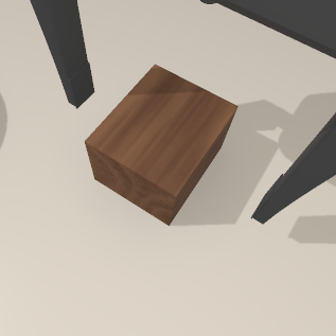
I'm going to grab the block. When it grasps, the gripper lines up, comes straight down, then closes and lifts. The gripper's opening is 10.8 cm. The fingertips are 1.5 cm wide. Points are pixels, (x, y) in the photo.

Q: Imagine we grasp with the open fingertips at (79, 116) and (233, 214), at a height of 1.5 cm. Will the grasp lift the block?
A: Yes
